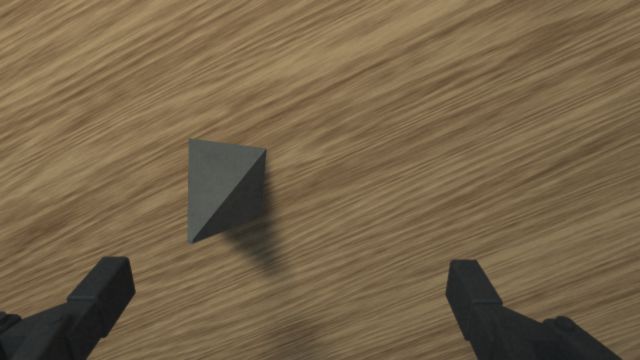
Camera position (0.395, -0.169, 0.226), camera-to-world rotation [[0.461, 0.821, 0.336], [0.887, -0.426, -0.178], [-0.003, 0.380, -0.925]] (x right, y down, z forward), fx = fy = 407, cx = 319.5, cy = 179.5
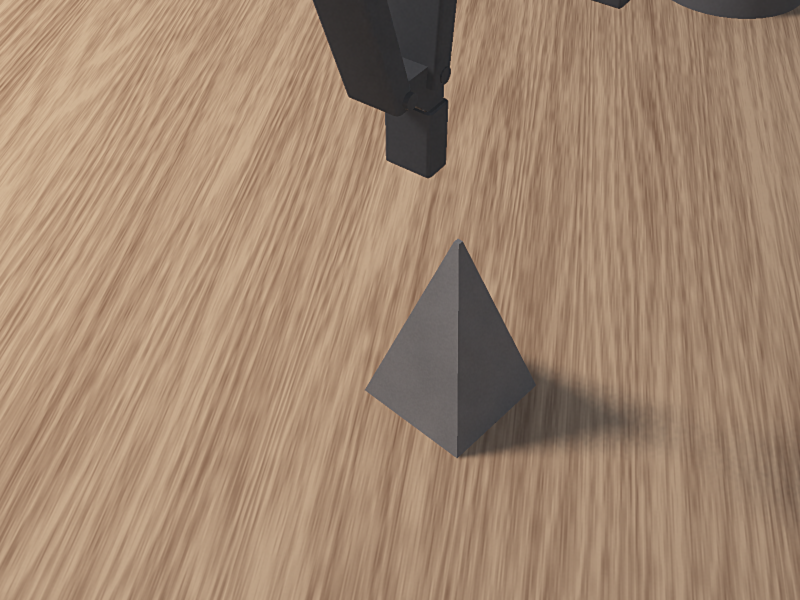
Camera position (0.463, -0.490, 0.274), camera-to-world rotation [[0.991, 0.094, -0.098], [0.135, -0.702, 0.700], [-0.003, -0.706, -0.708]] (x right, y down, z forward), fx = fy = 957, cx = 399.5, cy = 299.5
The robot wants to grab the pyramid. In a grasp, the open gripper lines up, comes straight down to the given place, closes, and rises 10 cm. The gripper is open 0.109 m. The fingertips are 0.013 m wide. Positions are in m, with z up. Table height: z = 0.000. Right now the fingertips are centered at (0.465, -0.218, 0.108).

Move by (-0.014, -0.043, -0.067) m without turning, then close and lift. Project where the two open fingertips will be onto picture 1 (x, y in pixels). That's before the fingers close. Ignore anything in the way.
(103, 208) and (318, 210)

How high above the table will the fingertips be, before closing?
0.041 m

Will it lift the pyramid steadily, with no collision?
Yes.
